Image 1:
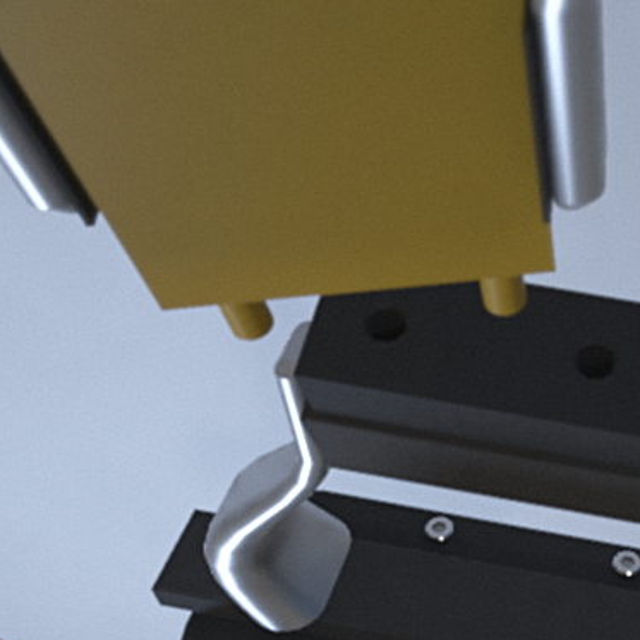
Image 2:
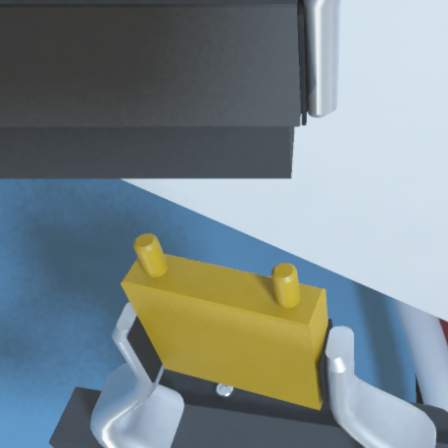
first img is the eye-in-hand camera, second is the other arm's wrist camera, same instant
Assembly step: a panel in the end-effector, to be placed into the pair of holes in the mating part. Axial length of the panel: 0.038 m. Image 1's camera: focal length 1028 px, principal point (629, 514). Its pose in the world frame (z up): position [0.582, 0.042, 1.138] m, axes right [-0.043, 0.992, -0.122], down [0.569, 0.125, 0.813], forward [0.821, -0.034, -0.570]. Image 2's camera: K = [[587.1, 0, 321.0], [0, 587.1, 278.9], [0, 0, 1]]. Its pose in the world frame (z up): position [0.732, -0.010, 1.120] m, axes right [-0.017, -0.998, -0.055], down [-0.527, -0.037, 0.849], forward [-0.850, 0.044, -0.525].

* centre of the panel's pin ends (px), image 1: (381, 315)
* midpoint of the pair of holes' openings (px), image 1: (490, 341)
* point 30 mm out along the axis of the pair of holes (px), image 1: (451, 165)
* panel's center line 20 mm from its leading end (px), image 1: (326, 154)
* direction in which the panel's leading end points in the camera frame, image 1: [0.01, 0.48, 0.88]
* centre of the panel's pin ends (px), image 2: (212, 254)
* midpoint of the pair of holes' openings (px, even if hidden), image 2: (157, 147)
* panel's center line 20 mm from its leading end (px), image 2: (233, 324)
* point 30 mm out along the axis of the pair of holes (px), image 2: (188, 287)
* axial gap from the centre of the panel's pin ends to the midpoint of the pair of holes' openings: 15.2 mm
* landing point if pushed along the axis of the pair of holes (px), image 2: (198, 174)
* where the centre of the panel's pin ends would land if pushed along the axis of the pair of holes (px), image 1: (410, 387)
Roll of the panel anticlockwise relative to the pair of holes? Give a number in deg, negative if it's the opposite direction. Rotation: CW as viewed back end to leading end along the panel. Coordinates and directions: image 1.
18
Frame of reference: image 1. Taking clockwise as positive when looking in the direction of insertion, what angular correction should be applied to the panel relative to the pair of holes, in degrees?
18°
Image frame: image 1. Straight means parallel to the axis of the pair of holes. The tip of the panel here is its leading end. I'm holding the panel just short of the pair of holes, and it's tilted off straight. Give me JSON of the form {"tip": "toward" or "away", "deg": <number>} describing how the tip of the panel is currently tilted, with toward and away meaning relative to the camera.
{"tip": "toward", "deg": 8}
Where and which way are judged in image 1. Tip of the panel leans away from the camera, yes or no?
No
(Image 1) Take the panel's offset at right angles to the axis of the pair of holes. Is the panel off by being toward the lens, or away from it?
Toward the lens, 2.9 mm.
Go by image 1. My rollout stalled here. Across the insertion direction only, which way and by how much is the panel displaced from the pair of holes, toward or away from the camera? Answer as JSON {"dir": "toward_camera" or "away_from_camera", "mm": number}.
{"dir": "toward_camera", "mm": 2.9}
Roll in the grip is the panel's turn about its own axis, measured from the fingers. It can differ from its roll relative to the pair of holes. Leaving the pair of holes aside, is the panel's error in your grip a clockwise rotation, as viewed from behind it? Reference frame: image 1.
No
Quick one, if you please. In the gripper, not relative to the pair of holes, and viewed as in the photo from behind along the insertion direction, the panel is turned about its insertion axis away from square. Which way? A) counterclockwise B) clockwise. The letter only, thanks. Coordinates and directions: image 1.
A
